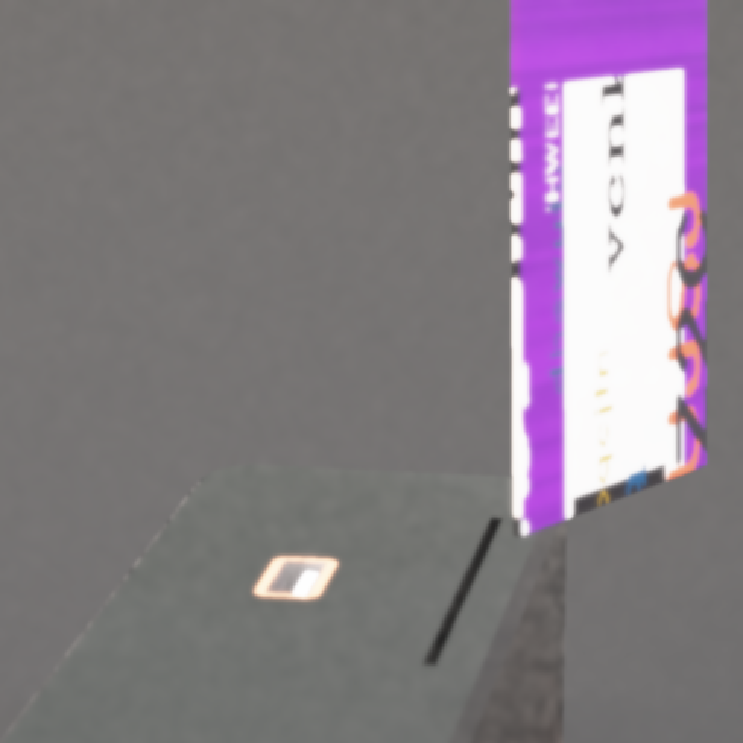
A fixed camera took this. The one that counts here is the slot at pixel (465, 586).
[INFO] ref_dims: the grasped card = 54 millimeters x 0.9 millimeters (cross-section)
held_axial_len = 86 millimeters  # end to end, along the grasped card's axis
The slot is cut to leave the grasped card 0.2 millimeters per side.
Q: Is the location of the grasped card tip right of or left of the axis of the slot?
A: right
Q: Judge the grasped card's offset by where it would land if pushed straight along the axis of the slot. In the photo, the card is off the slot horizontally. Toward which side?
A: The right side
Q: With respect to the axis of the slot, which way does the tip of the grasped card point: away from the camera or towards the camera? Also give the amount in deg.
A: towards, 7°
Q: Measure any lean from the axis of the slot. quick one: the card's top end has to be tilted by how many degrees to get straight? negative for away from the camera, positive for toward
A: +7°
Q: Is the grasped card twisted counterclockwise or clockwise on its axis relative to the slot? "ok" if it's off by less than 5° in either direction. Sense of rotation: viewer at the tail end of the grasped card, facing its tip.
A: clockwise
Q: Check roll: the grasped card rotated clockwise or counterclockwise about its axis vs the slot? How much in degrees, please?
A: clockwise, 15°
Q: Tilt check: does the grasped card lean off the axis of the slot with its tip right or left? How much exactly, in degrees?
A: right, 1°
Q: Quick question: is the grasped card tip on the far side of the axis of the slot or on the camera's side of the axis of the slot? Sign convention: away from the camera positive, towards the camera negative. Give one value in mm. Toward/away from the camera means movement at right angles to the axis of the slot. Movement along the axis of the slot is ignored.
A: -5.8
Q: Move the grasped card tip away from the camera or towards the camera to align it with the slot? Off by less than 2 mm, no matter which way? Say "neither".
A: away
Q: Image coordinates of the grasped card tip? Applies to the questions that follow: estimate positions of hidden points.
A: x=615, y=499
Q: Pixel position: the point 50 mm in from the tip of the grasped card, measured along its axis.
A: x=614, y=14
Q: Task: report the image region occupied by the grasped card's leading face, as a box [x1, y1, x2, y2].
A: [518, 467, 702, 535]
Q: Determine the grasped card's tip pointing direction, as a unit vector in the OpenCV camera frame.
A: [0.02, 0.99, 0.13]
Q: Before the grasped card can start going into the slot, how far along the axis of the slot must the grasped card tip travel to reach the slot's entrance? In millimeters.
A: 11.6 mm
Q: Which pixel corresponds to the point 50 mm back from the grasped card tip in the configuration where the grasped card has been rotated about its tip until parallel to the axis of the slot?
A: x=625, y=20
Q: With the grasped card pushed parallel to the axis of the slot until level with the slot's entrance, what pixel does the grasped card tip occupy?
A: x=613, y=606
